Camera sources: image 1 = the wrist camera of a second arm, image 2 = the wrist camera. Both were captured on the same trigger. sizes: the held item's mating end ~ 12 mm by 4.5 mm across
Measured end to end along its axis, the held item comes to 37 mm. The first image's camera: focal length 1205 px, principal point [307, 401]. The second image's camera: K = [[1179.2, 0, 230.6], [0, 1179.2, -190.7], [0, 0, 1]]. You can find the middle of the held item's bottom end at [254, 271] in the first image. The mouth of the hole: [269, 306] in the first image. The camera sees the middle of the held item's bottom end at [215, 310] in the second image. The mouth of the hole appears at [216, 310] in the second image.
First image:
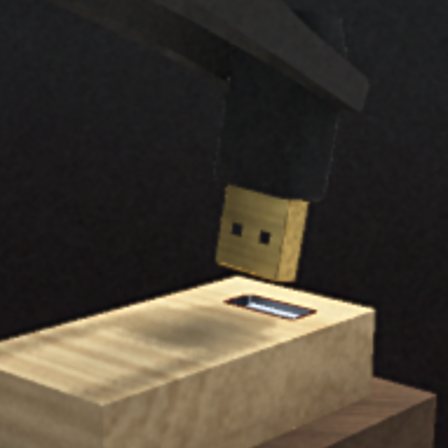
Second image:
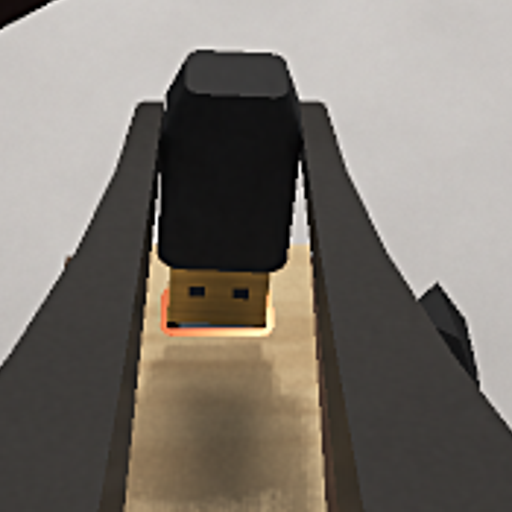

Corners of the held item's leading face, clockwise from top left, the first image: [214, 262], [233, 261], [295, 281], [275, 282]
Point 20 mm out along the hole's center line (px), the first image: [272, 174]
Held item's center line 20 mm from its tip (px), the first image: [277, 134]
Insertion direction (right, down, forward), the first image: [-0.03, 0.94, 0.35]
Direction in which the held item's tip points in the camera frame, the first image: [-0.18, 0.95, 0.27]
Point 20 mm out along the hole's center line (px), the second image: [215, 215]
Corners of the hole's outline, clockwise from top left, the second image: [168, 291], [265, 291], [266, 329], [166, 329]
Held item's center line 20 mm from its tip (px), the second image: [226, 189]
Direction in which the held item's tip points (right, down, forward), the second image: [-0.07, 0.89, 0.45]
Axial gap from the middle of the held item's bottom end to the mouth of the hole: 6.1 mm
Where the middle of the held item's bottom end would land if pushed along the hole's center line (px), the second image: [216, 337]
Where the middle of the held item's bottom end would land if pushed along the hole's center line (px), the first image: [253, 311]
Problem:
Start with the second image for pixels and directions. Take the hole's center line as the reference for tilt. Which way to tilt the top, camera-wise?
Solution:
Toward the camera.
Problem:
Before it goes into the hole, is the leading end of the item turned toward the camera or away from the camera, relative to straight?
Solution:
toward
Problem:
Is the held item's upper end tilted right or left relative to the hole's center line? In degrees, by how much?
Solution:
Right, 4.0 degrees
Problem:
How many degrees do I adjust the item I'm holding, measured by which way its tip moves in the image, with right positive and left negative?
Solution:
4.0°
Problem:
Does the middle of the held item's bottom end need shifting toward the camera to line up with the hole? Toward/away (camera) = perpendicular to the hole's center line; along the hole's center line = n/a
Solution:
No
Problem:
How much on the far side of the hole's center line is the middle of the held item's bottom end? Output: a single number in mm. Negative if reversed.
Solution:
-3.7
